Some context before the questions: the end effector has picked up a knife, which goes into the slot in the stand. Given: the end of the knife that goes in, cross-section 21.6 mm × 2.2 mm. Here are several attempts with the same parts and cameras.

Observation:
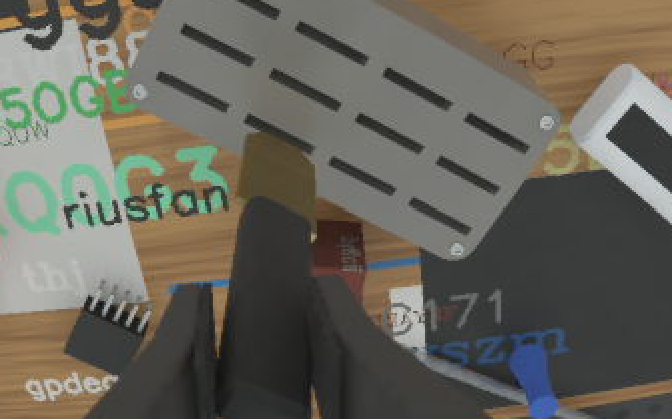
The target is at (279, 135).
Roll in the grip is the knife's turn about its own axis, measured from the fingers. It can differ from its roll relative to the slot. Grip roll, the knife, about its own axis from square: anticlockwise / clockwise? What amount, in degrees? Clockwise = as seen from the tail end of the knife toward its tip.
clockwise, 30°
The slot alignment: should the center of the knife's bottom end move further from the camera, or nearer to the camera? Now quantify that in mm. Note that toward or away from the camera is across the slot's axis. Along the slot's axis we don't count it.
0 mm
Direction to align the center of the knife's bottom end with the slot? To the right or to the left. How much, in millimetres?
0 mm
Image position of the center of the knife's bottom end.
(280, 142)
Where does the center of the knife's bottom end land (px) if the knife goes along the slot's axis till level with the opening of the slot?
(281, 135)
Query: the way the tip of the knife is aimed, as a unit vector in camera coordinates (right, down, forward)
[0.08, -0.45, 0.89]

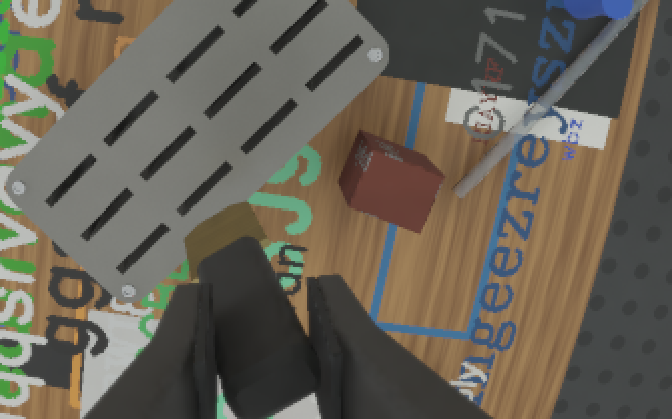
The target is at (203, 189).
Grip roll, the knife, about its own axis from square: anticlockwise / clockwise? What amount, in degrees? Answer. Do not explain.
anticlockwise, 26°
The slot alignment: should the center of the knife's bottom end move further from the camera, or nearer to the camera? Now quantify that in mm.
nearer, 3 mm
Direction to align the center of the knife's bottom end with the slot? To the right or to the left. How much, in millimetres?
left, 5 mm
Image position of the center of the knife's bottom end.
(214, 215)
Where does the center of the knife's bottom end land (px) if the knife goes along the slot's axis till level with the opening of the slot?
(216, 200)
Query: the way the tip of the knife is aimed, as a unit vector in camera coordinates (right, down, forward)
[-0.11, -0.21, 0.97]

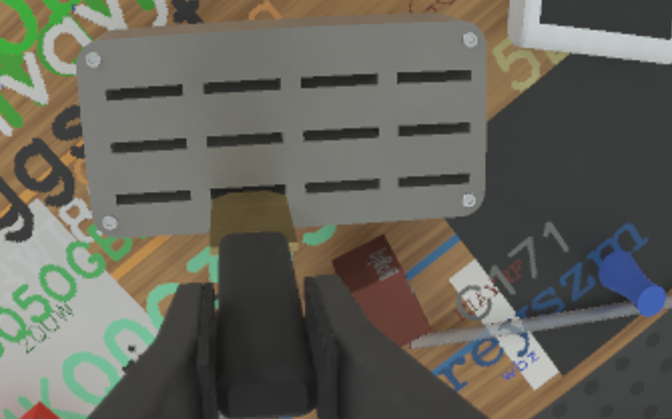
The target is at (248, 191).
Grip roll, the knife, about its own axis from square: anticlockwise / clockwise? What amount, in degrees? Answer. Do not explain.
0°
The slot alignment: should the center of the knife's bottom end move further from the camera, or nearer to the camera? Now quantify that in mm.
0 mm
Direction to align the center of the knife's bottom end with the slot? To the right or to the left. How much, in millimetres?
0 mm
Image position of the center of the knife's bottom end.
(248, 193)
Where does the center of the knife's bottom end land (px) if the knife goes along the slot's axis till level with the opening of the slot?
(248, 191)
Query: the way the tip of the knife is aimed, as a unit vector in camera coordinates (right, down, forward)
[-0.01, -0.28, 0.96]

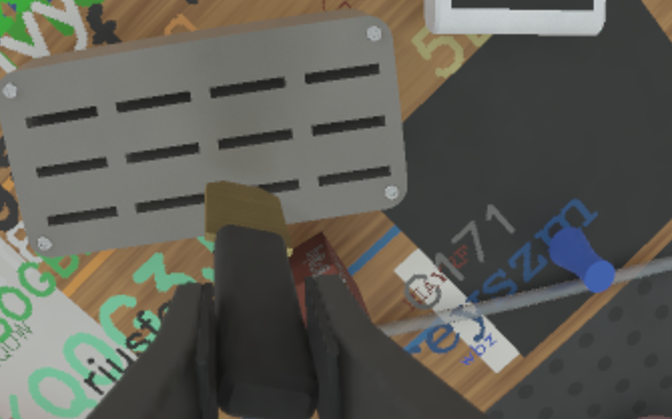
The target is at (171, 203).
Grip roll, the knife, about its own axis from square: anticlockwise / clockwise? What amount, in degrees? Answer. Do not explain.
clockwise, 16°
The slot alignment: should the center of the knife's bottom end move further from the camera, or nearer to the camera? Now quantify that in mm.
further, 10 mm
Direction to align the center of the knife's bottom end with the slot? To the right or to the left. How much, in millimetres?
left, 21 mm
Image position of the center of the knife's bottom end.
(240, 185)
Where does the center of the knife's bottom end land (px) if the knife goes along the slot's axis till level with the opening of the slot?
(240, 178)
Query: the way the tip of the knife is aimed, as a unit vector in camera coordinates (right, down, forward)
[-0.04, -0.31, 0.95]

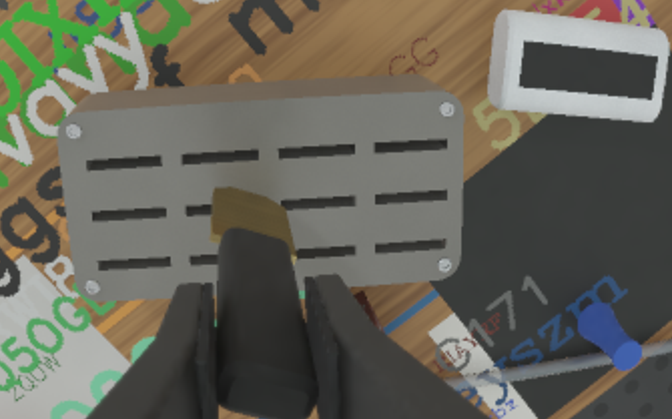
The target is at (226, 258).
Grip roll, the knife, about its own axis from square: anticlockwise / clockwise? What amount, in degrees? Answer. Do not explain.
clockwise, 20°
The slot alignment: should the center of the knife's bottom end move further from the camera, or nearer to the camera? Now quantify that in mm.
further, 21 mm
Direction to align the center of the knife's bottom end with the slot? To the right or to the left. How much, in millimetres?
left, 7 mm
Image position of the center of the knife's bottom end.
(248, 193)
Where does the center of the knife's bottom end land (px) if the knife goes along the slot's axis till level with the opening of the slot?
(248, 193)
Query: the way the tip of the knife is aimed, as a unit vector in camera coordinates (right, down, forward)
[-0.01, -0.28, 0.96]

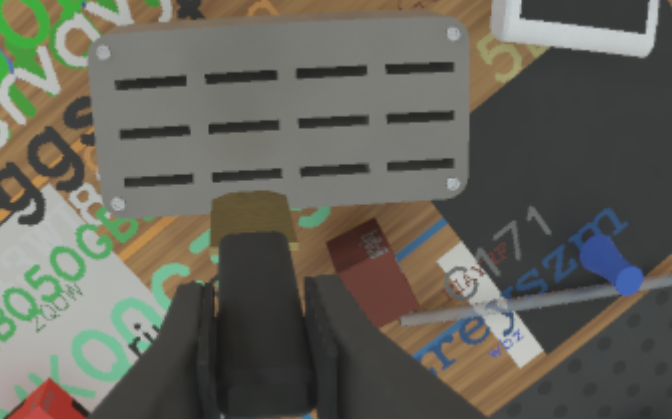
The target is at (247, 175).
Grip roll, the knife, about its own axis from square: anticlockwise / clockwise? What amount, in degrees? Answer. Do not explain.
0°
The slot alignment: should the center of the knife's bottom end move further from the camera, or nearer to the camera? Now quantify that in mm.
0 mm
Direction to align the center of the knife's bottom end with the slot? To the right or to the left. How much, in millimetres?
0 mm
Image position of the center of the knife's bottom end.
(248, 193)
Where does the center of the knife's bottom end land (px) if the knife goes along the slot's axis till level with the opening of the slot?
(246, 174)
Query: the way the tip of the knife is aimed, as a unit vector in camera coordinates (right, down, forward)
[-0.01, -0.29, 0.96]

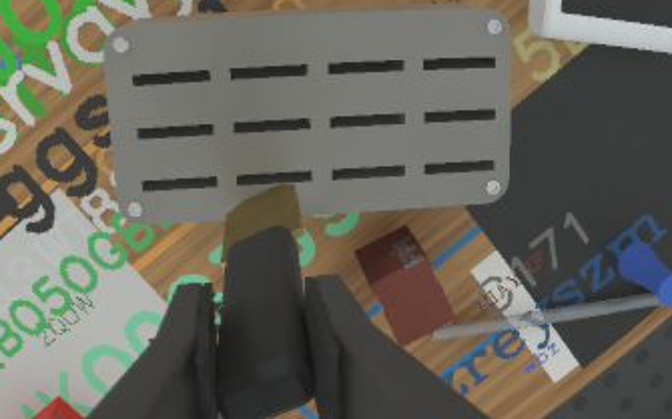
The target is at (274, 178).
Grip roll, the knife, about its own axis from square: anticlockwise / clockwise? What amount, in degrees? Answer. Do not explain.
anticlockwise, 23°
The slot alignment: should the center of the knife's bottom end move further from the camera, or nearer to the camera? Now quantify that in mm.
nearer, 4 mm
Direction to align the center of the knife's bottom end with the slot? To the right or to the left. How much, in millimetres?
right, 5 mm
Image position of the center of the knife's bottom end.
(261, 194)
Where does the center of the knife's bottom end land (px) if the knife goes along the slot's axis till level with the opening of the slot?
(260, 192)
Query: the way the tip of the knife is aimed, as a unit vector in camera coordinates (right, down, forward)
[0.02, -0.28, 0.96]

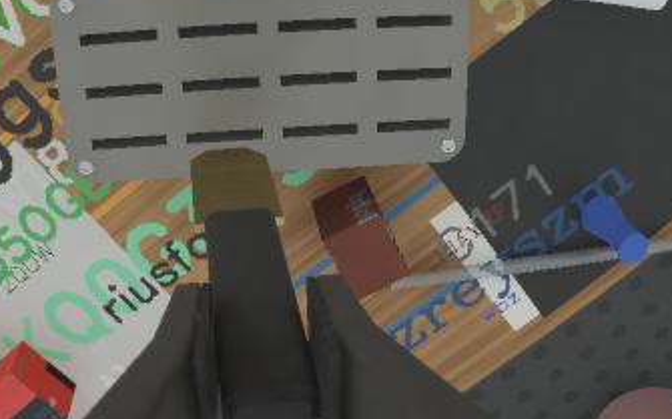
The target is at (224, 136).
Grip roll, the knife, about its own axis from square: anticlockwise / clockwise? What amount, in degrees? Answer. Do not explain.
0°
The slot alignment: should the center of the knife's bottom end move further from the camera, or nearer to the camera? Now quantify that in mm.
nearer, 3 mm
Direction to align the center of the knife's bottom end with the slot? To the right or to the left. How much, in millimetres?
0 mm
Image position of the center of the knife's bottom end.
(226, 150)
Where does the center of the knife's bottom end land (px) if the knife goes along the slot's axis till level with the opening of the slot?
(226, 144)
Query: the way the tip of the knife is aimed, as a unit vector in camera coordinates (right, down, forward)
[-0.08, -0.42, 0.90]
